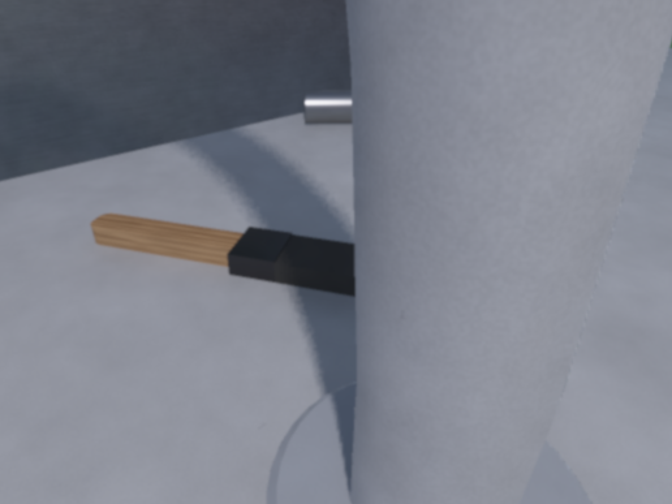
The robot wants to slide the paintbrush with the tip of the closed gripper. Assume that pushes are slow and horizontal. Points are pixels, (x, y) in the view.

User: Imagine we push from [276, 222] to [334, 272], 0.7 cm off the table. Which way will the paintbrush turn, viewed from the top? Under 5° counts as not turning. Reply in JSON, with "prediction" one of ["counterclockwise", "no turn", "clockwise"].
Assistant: {"prediction": "clockwise"}
